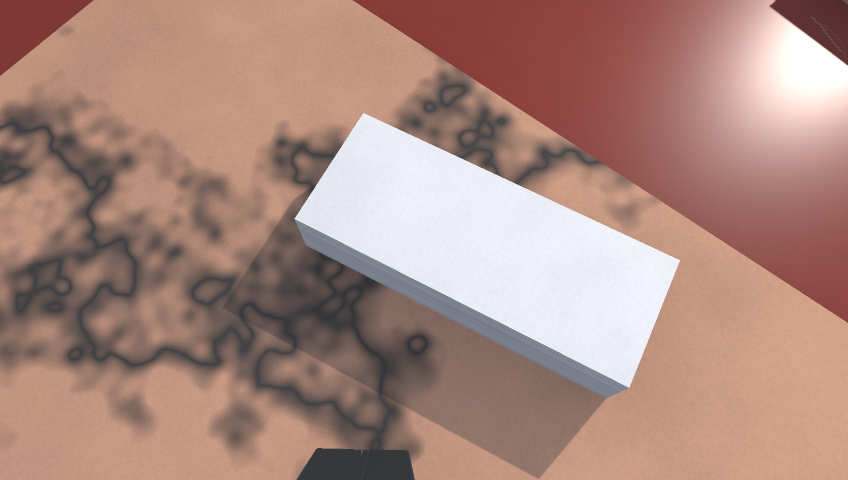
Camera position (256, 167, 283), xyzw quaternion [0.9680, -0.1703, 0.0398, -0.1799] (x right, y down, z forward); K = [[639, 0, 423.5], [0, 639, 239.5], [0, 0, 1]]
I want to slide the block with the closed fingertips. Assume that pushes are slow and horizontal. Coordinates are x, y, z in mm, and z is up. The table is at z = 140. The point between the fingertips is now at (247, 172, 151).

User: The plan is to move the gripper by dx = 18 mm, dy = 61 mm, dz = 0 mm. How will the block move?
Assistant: It slides, and turns clockwise by about 30° (seen from above).
